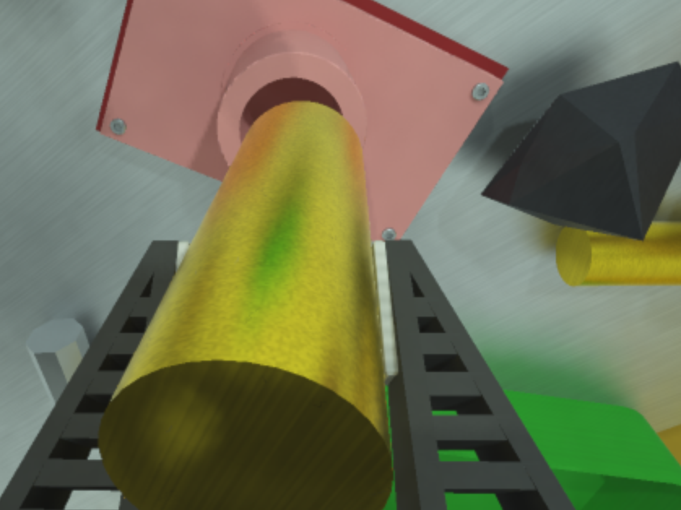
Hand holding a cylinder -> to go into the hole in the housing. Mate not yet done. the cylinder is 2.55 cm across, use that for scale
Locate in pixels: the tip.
(301, 163)
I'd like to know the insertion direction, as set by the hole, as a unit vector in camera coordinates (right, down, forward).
[0.02, -0.54, 0.84]
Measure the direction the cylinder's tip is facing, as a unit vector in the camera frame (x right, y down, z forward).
[0.12, -0.52, 0.84]
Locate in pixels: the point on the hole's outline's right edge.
(344, 127)
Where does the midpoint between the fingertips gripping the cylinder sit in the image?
(281, 250)
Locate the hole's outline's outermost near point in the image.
(287, 77)
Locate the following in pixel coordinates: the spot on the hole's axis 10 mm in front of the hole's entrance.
(292, 144)
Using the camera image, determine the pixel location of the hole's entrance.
(291, 131)
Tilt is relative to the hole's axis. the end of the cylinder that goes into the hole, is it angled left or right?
right
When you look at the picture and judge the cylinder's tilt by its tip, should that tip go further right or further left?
The tip should go further left.
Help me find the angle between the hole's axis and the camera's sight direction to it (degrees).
18
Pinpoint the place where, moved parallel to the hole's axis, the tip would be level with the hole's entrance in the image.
(296, 113)
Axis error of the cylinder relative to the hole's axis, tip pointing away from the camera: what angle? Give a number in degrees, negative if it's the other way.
1
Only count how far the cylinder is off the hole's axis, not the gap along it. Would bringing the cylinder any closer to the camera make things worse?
Yes
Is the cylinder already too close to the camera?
Yes
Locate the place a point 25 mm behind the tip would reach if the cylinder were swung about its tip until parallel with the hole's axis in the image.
(306, 219)
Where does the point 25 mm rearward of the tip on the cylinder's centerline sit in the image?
(290, 216)
